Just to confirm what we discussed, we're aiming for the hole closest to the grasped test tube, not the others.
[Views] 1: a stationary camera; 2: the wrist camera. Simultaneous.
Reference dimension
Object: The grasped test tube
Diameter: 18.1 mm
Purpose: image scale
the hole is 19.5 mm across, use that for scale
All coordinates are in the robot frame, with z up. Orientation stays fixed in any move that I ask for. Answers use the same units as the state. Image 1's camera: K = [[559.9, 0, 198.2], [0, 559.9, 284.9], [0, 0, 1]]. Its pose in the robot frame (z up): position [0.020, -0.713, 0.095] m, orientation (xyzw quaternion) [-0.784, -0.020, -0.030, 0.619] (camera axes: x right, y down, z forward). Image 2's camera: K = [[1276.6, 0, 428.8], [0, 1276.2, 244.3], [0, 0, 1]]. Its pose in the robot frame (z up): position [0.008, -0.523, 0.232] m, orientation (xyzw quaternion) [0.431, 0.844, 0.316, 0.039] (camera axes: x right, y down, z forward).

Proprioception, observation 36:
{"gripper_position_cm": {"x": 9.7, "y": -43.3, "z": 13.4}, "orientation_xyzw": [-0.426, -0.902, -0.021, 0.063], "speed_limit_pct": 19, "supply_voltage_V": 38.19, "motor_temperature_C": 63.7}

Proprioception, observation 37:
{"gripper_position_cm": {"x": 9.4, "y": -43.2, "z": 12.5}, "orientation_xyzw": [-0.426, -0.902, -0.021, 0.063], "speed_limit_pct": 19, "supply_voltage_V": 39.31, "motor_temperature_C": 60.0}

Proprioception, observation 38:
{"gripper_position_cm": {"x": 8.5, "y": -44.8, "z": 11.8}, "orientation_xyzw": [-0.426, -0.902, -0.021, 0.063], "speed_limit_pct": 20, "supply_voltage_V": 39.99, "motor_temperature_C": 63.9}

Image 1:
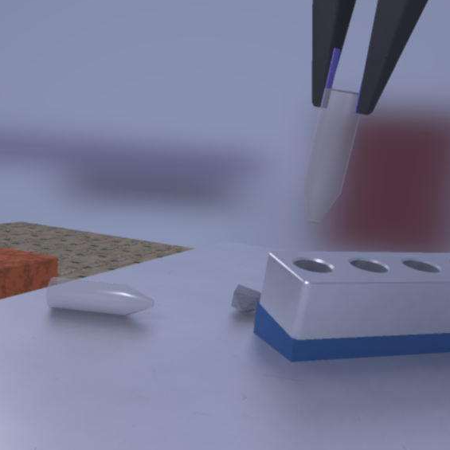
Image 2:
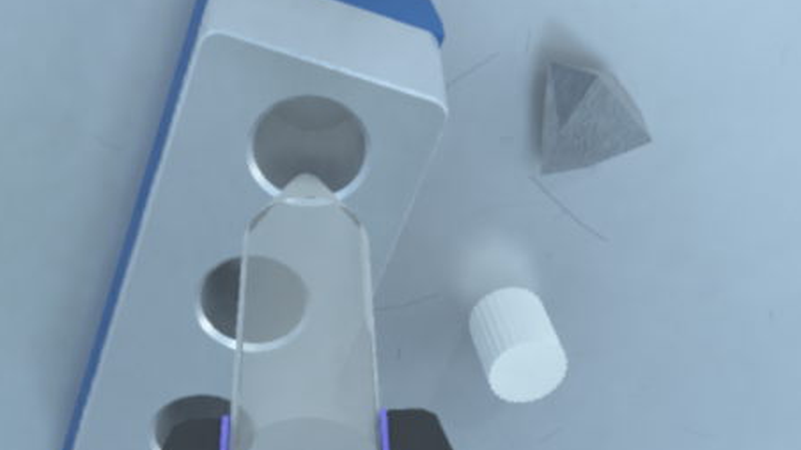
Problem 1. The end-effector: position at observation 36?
{"x": 9.7, "y": -43.3, "z": 13.4}
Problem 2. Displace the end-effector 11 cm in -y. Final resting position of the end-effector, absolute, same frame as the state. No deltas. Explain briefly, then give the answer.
Now at {"x": 8.5, "y": -44.8, "z": 11.8}
Move by {"x": 0.0, "y": -11.0, "z": 0.0}
x: 8.5 + 0.0 = 8.5
y: -44.8 - 11.0 = -55.8
z: 11.8 + 0.0 = 11.8
So: {"x": 8.5, "y": -55.8, "z": 11.8}
